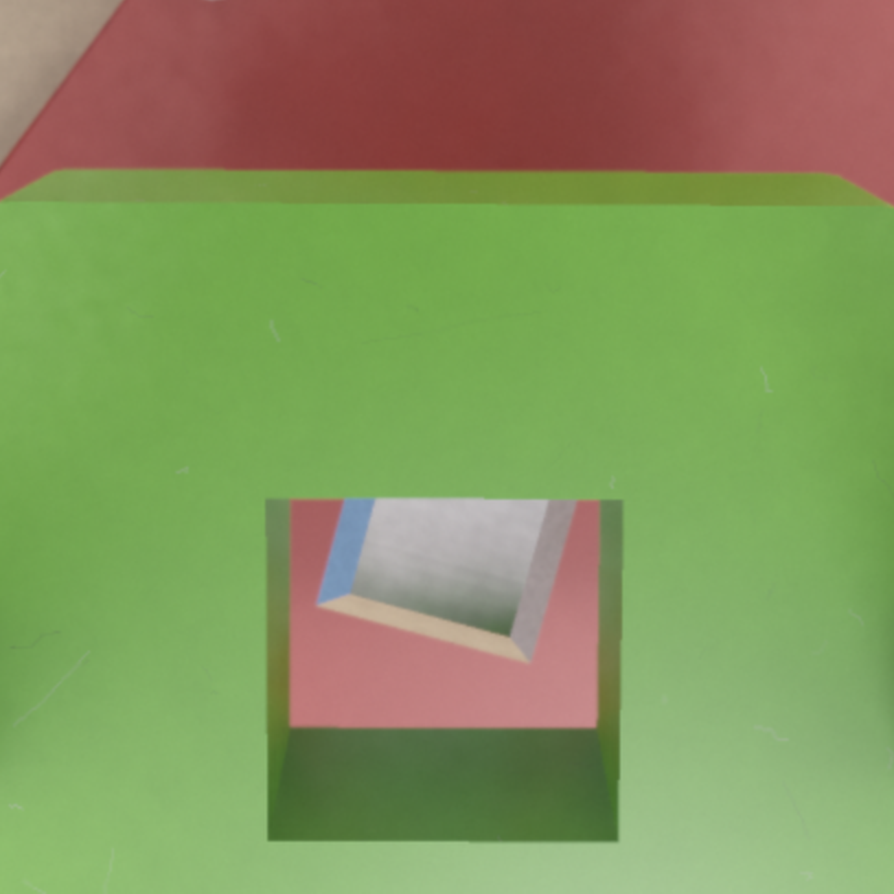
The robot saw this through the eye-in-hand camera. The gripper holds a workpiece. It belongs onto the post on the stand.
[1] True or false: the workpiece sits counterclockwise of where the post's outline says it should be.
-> True.
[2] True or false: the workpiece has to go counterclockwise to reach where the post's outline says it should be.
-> False.
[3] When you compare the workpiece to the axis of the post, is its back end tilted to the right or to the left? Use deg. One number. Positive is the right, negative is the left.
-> 2
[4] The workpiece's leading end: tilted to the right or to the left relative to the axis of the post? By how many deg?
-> Left, 2°
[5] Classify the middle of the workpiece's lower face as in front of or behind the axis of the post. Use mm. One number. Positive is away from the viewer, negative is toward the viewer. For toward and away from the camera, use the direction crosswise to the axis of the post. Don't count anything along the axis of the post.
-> 1.1
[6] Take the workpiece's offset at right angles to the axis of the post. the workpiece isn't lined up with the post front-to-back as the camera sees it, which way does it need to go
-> forward, toward the camera
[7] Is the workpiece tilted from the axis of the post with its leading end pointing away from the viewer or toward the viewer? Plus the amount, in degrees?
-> 0°
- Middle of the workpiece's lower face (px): (444, 578)
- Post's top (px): (451, 538)
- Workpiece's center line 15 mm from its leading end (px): (444, 653)
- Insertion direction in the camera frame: [0.03, -0.13, 0.99]
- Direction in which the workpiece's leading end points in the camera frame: [-0.01, -0.12, 0.99]
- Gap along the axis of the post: 5.6 mm
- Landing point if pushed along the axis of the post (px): (447, 554)
